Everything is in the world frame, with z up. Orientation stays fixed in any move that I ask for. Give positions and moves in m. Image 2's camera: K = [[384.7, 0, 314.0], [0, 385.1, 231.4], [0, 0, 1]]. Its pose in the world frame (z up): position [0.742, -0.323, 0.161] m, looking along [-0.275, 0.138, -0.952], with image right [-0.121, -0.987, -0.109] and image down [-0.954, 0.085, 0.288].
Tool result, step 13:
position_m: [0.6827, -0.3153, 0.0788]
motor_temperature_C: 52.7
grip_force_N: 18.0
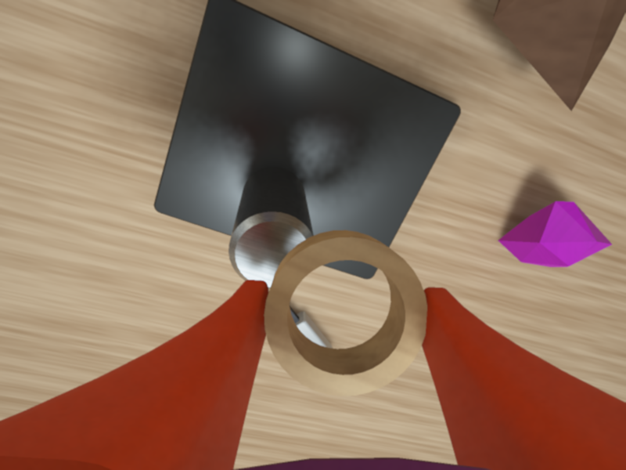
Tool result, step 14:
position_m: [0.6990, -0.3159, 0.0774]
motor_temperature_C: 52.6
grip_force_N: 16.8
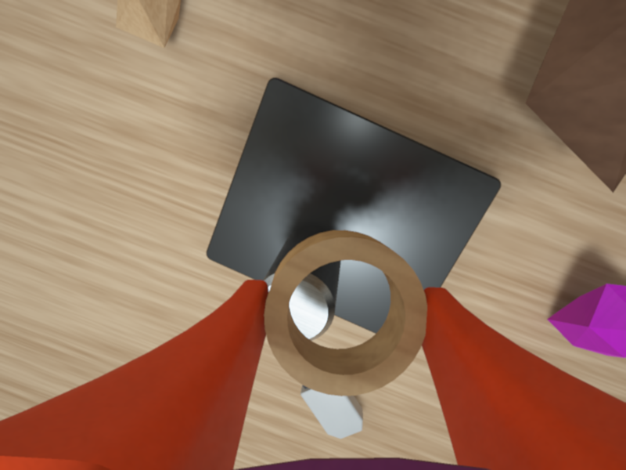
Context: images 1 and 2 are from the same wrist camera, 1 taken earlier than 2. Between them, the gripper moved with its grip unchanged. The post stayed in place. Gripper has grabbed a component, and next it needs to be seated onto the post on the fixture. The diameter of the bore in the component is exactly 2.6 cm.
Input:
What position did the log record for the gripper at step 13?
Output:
[0.6827, -0.3153, 0.0788]
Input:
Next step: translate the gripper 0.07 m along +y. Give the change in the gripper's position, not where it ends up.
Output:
[0.0000, 0.0700, 0.0000]
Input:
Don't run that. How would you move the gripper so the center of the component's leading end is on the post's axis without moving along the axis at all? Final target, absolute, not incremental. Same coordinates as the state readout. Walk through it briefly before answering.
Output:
Now at [0.6990, -0.3159, 0.0774]
Move by [-0.0096, 0.0158, 0.0000]
x: 0.6990 - 0.0096 = 0.6894
y: -0.3159 + 0.0158 = -0.3001
z: 0.0774 + 0.0000 = 0.0774
So: [0.6894, -0.3001, 0.0774]
